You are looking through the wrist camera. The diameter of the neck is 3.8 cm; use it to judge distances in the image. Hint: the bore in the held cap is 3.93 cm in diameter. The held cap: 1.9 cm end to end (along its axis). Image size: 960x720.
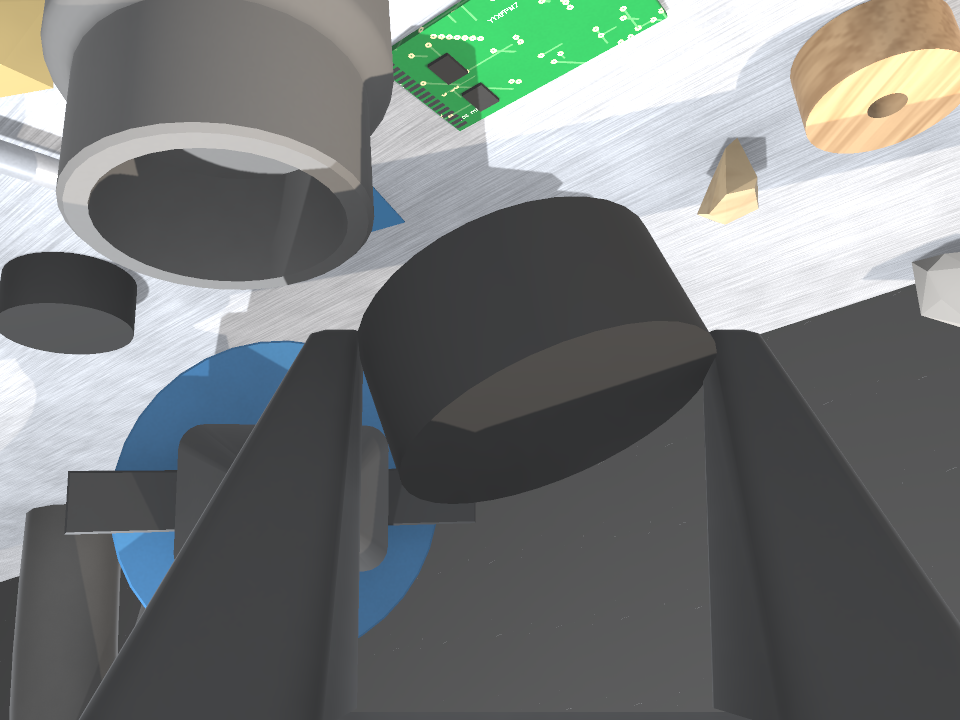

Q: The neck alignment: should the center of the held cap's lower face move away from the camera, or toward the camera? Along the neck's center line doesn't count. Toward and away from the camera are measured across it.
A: Toward

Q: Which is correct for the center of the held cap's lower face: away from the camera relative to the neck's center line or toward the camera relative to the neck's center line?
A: Away

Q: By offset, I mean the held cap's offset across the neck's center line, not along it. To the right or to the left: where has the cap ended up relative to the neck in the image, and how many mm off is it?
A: To the right, 37 mm

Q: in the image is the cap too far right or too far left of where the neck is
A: too far right

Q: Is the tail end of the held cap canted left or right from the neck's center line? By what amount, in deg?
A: Right, 14 degrees

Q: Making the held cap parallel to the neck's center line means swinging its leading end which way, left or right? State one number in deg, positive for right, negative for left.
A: 14

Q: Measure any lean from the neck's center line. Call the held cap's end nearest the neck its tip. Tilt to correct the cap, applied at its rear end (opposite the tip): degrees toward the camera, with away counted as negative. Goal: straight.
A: -9°

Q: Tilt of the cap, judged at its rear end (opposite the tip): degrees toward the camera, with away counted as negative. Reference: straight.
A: 9°

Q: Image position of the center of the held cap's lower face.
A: (506, 306)

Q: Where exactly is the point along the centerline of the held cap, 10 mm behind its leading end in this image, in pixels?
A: (534, 365)

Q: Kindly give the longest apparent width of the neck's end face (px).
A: 306 px

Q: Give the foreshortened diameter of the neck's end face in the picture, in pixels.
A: 154 px

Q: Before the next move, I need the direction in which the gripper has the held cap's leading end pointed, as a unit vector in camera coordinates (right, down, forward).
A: [-0.35, -0.82, 0.46]

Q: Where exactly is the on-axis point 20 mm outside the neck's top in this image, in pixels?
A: (219, 370)

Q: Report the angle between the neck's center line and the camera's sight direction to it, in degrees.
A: 59 degrees

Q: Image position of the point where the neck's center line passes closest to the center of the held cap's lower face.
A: (221, 286)

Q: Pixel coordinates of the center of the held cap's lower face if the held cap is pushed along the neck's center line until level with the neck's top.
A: (500, 251)
